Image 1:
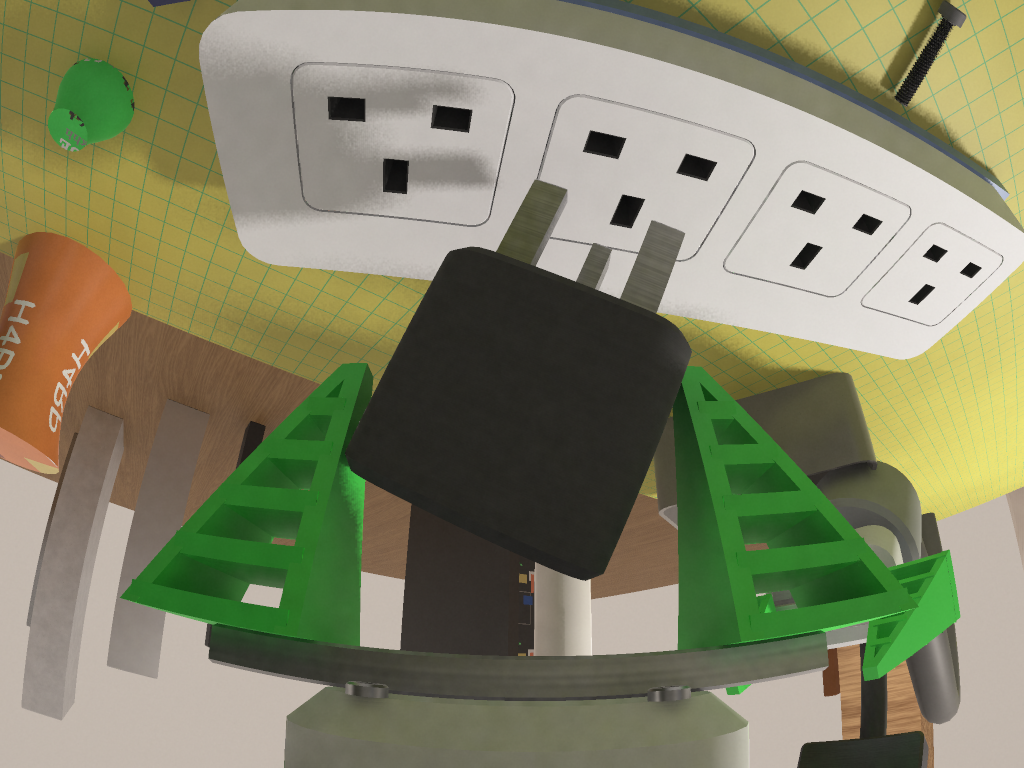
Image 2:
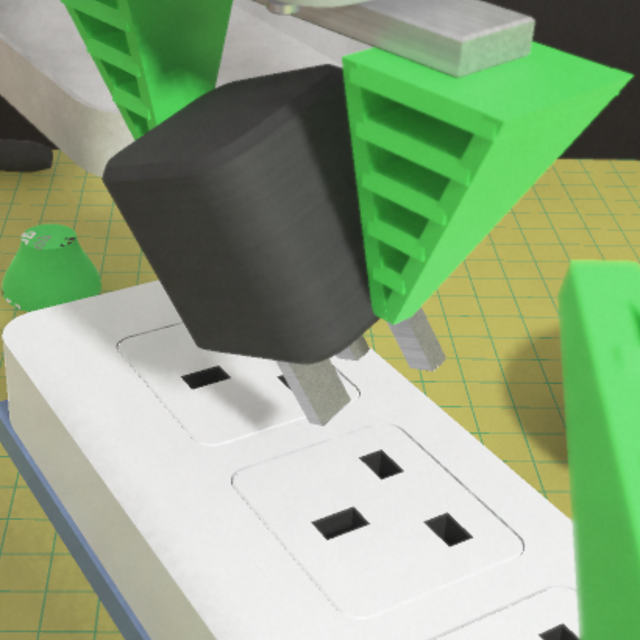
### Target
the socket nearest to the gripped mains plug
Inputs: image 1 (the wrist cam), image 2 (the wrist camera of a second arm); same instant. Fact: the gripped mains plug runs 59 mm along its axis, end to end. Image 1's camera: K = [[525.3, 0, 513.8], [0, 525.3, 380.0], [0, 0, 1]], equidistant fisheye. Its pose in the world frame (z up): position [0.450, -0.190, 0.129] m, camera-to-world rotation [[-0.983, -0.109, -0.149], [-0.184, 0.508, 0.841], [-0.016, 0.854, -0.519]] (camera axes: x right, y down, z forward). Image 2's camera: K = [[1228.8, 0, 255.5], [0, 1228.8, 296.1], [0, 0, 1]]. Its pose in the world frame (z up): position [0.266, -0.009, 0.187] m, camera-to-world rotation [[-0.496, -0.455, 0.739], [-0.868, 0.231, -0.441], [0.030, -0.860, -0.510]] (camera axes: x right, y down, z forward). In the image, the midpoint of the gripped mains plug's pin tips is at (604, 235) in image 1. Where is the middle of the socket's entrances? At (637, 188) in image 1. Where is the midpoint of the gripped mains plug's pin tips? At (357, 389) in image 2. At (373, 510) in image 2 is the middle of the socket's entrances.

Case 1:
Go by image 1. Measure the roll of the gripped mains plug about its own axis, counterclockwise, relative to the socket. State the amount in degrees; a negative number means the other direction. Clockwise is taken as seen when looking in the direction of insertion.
11
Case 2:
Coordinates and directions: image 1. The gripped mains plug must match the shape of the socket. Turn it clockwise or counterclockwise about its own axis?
Clockwise
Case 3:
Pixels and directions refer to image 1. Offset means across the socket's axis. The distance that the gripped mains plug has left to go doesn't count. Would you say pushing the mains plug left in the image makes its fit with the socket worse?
Yes
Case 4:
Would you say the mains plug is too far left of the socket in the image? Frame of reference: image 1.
Yes
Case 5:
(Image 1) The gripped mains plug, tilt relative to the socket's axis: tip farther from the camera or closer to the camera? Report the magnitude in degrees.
Closer, 10°
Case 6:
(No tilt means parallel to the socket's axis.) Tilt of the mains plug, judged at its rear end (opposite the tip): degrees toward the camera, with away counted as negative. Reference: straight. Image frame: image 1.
-10°
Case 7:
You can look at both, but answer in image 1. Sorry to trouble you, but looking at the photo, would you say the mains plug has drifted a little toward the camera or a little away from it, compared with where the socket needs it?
toward
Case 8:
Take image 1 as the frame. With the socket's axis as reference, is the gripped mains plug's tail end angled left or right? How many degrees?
Left, 28°
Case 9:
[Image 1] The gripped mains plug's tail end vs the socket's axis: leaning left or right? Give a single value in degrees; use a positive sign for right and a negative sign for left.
-28
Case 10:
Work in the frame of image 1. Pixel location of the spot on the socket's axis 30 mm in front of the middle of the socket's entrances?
(659, 285)
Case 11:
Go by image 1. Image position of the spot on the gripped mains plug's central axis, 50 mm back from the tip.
(496, 476)
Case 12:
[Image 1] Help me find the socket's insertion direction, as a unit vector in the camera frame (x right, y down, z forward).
[0.02, -0.85, 0.52]
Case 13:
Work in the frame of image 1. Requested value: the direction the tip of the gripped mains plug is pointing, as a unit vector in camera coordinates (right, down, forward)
[0.41, -0.89, 0.21]
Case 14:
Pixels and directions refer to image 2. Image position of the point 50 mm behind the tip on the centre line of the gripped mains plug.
(238, 162)
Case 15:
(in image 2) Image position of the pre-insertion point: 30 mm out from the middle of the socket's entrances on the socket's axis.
(386, 381)
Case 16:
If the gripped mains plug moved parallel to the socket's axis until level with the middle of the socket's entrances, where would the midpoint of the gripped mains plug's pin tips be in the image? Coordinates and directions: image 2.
(350, 476)
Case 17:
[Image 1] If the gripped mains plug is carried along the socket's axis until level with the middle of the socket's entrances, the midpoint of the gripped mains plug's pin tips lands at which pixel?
(595, 172)
